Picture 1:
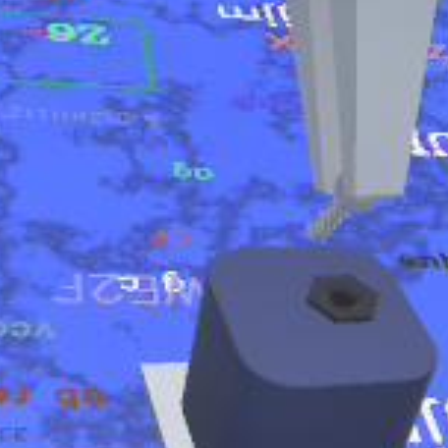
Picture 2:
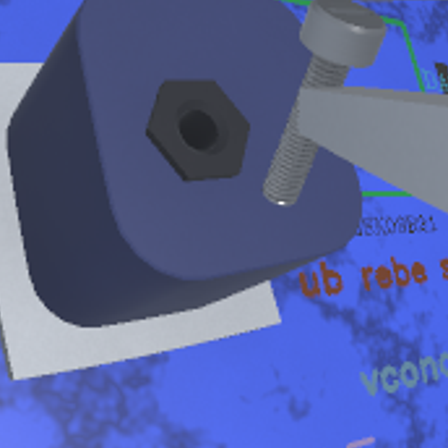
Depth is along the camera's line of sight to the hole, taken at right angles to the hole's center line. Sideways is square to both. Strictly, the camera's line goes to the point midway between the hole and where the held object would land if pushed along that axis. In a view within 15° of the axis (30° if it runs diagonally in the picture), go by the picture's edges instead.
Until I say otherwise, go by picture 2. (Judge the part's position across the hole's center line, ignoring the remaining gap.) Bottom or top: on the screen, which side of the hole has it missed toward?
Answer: bottom

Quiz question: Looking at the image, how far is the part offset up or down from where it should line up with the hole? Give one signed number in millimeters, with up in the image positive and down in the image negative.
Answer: -13.8 mm

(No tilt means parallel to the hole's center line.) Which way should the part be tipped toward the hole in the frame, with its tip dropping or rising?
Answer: rising

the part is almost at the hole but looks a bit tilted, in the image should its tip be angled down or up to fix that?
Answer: its tip should be angled up.

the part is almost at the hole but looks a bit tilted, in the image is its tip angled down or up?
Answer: its tip is angled down.
